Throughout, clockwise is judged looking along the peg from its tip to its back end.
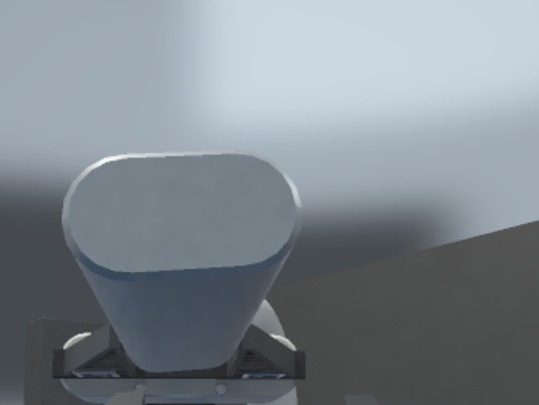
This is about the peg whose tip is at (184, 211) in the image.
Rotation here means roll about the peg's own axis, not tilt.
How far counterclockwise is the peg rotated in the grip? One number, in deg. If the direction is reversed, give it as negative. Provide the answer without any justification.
4.9
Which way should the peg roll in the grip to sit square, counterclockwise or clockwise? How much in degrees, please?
4.9° clockwise
